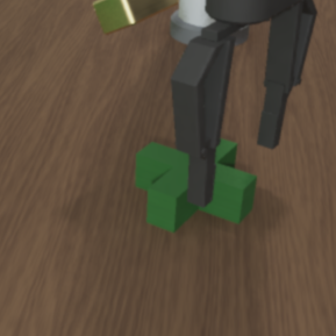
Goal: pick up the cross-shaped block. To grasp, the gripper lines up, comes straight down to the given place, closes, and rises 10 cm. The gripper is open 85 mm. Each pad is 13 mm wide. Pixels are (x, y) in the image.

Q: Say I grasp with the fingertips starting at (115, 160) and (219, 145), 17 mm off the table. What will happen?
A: A finger catches its edge, and pushes it aside.
